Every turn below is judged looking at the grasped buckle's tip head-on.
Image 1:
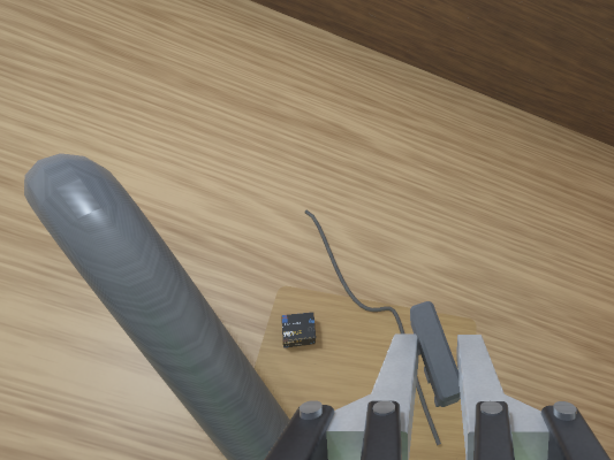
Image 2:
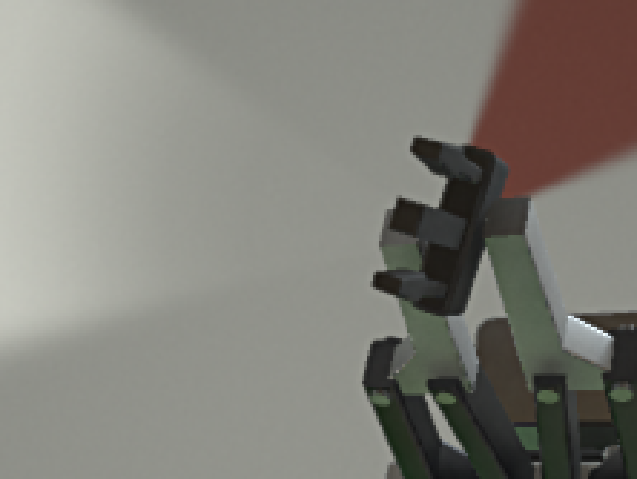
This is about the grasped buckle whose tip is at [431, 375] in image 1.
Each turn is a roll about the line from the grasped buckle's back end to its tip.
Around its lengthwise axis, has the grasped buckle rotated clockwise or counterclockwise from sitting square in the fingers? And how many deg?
clockwise, 20.0°

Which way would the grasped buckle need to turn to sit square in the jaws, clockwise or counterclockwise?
counterclockwise
